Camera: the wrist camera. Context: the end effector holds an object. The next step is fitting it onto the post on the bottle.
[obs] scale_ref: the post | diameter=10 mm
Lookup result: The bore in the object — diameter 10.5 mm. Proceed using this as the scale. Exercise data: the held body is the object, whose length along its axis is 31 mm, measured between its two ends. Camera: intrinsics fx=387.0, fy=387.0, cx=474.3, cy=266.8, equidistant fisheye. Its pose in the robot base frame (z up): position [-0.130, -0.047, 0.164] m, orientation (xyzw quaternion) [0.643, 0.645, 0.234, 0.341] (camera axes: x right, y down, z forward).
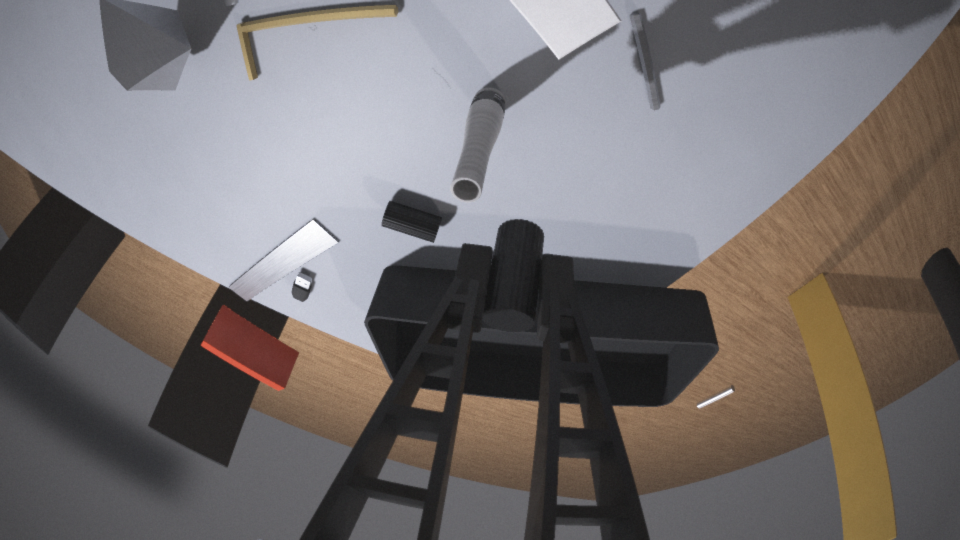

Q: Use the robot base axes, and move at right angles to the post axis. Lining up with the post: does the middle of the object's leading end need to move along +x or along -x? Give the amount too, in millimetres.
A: -x, 14.4 mm
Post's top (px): x=465, y=190
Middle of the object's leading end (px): x=520, y=234
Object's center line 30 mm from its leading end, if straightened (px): x=514, y=308
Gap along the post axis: 3.3 mm
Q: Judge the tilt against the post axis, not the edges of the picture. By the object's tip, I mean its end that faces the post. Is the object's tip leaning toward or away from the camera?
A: It's leaning toward the camera.
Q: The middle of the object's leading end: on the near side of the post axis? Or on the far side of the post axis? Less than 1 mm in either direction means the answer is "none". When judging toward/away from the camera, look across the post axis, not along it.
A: Far side
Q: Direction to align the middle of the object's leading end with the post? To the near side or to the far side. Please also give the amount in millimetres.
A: Near side, 11.7 mm
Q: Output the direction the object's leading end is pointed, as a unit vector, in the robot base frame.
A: [-0.15, 0.05, -0.99]
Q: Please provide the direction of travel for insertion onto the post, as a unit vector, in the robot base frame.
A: [0.00, 0.00, -1.00]
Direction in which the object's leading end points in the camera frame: [0.18, -0.83, 0.53]
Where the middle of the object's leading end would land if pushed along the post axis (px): x=521, y=227
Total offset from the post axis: 22.8 mm
